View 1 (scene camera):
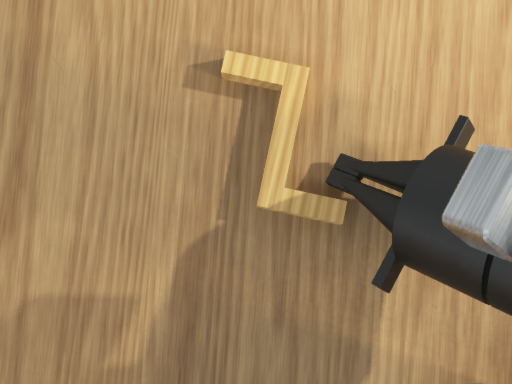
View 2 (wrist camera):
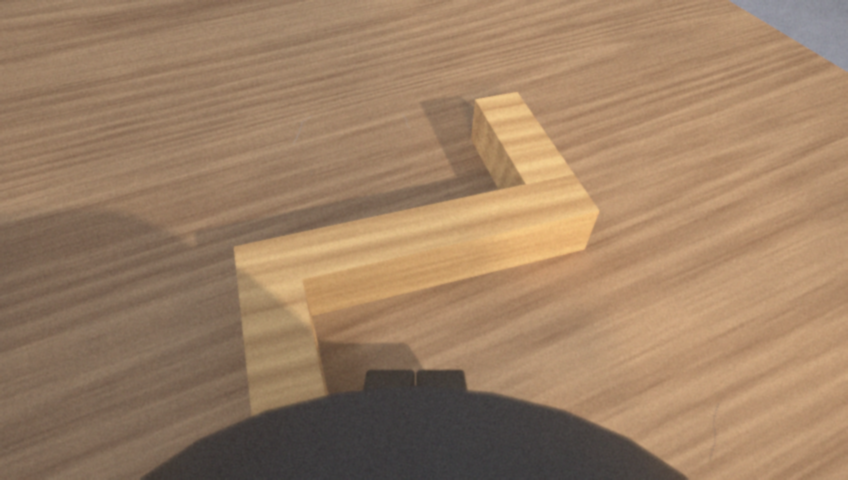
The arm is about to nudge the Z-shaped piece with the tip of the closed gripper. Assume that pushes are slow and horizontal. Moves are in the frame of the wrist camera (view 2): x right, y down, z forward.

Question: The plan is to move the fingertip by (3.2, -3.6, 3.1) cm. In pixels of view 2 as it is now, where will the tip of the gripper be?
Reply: (535, 219)

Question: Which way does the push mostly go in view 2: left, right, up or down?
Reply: up

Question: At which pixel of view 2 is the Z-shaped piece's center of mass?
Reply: (422, 248)

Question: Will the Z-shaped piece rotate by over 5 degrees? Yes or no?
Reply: Yes

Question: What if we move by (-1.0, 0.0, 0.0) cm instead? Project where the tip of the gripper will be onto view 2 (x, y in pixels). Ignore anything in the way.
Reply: (369, 384)

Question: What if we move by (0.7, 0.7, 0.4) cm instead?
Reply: (446, 410)
